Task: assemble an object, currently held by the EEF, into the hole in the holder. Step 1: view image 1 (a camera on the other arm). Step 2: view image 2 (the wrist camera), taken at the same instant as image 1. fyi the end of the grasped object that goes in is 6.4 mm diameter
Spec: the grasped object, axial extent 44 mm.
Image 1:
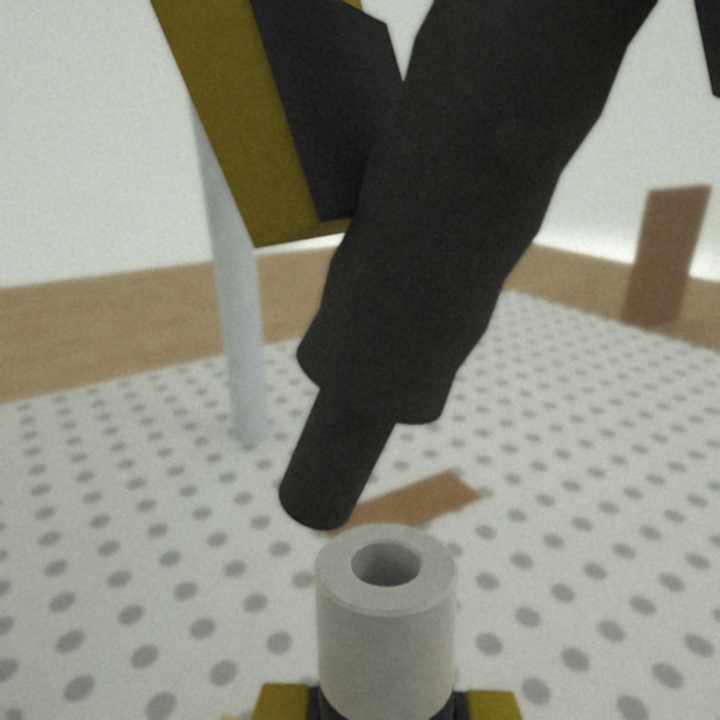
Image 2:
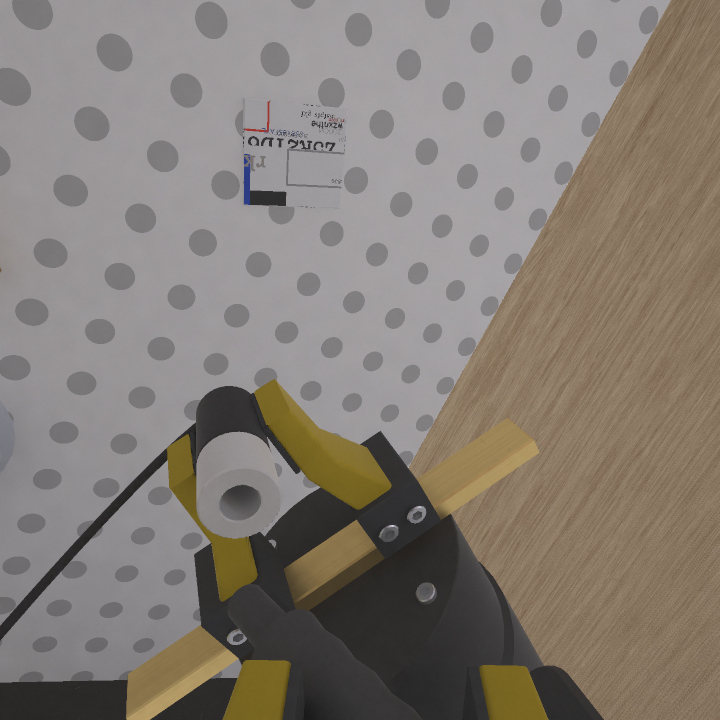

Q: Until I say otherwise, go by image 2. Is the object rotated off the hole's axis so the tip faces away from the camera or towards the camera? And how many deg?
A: 4 degrees away
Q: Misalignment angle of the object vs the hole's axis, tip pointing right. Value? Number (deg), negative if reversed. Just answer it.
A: -24
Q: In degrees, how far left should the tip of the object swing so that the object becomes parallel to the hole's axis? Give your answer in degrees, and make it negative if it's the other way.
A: -24
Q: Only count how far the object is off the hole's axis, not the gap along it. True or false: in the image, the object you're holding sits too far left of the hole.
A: True
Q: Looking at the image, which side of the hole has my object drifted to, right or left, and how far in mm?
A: Left, 1.4 mm
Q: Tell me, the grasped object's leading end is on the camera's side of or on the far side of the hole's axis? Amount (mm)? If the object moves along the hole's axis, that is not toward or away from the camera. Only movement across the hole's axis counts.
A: 10.6 mm to the far side
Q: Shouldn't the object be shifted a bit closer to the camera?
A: Yes
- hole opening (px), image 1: (385, 561)
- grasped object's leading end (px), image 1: (313, 503)
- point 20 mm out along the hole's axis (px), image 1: (384, 378)
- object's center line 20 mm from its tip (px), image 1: (412, 286)
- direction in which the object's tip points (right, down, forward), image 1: [-0.37, 0.85, 0.39]
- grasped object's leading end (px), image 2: (244, 601)
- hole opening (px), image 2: (240, 504)
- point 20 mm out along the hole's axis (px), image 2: (251, 583)
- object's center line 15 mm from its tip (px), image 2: (295, 657)
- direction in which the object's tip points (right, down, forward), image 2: [-0.64, -0.19, 0.75]
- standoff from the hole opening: 11.9 mm
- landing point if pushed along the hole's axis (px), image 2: (239, 554)
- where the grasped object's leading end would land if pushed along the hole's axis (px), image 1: (318, 623)
